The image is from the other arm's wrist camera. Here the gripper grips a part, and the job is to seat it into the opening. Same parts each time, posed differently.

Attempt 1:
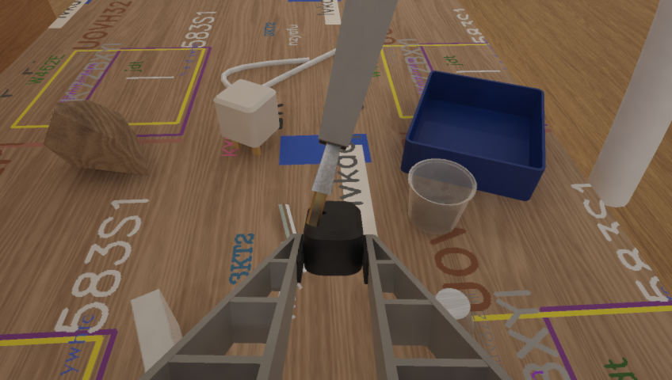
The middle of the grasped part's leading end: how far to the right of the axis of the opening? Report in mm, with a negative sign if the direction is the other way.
-3.0

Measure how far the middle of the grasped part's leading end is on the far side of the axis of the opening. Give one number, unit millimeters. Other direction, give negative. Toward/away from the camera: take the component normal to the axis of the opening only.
-31.0

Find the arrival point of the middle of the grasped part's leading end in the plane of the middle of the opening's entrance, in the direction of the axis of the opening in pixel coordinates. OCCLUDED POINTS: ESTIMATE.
(312, 250)

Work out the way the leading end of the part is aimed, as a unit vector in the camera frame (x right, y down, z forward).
[-0.26, 0.97, 0.03]

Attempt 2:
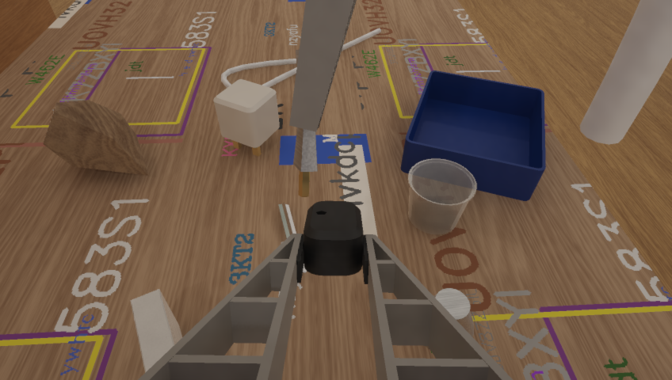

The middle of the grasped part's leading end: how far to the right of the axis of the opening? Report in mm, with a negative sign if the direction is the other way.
-6.1

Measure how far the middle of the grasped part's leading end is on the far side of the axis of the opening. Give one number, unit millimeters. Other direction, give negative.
-6.5

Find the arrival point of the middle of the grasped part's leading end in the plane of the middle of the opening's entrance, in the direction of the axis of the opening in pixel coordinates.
(304, 219)

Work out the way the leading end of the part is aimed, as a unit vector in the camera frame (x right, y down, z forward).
[-0.05, 0.96, 0.29]

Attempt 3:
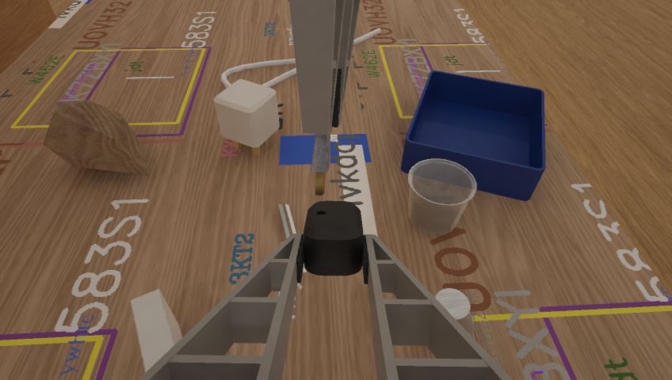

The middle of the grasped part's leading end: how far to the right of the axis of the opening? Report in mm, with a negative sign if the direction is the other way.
-0.9

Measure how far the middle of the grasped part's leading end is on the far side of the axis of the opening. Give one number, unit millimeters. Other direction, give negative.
0.7

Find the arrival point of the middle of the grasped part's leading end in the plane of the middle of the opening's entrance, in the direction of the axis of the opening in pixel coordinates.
(318, 212)

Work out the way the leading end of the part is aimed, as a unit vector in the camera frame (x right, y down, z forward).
[-0.08, 0.94, 0.34]

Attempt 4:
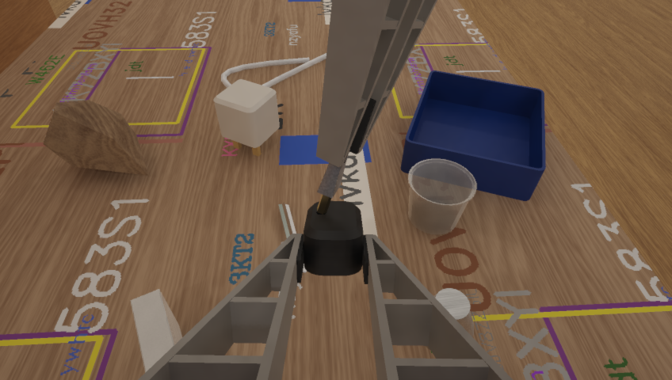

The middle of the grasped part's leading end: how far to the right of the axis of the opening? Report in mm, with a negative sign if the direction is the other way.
0.0

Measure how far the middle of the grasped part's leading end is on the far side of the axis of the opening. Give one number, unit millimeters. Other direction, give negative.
-1.1

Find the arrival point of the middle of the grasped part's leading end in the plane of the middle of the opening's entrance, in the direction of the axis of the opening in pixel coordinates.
(321, 213)

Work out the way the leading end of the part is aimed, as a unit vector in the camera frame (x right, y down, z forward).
[-0.29, 0.83, 0.48]

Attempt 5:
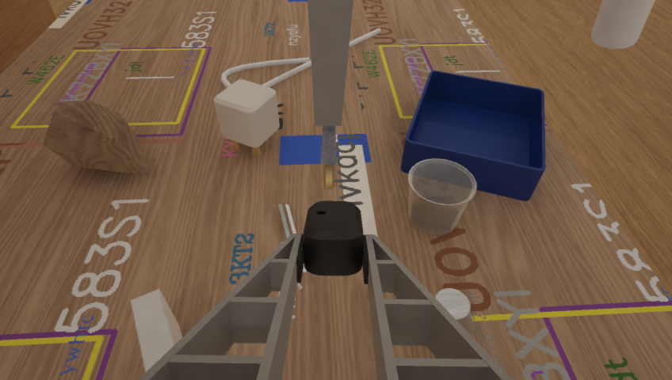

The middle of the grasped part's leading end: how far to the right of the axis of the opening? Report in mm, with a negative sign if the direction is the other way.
2.8

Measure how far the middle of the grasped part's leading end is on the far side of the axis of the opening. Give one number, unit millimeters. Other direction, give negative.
-0.1

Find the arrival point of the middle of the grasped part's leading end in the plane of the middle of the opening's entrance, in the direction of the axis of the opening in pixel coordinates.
(328, 212)

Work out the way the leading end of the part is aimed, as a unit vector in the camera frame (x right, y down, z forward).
[-0.01, 0.95, 0.32]

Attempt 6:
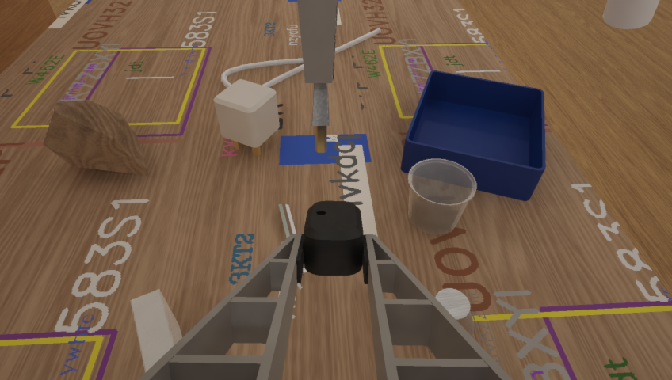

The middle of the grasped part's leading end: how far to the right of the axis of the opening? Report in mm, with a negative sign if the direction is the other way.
0.0

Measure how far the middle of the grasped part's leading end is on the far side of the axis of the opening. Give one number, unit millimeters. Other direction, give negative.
0.0

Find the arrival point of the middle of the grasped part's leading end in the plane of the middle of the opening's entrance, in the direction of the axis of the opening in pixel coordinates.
(321, 212)

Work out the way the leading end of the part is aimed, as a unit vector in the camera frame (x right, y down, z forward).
[-0.01, 0.95, 0.32]

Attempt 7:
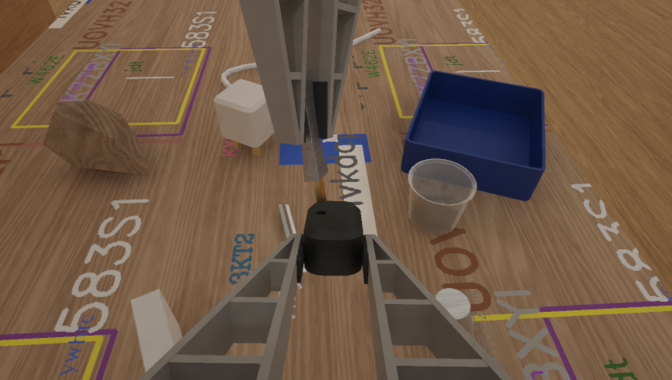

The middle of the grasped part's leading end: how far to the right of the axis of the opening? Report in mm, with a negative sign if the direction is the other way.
0.0

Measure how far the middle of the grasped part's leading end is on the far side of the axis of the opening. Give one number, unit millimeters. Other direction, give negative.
3.9

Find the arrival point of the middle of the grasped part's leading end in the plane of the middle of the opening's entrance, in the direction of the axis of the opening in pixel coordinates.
(321, 209)

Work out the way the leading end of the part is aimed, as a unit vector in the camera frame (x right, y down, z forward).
[0.15, 0.93, 0.33]

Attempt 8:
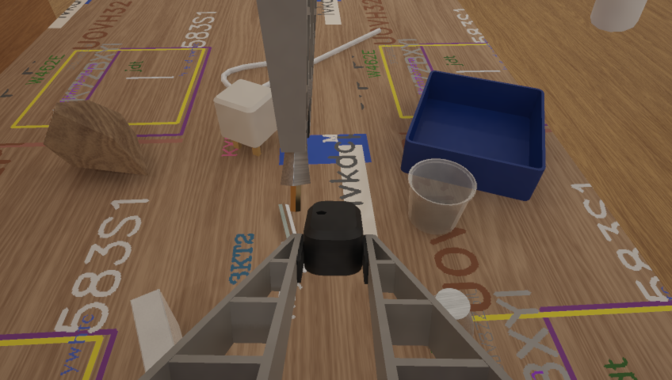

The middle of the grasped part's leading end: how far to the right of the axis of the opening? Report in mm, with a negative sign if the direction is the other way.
-9.7

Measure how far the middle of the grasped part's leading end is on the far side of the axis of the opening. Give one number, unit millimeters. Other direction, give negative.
1.0

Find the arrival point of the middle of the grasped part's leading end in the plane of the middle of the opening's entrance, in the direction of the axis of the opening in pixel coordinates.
(295, 212)

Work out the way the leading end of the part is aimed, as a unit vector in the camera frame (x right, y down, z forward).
[-0.03, 0.99, 0.13]
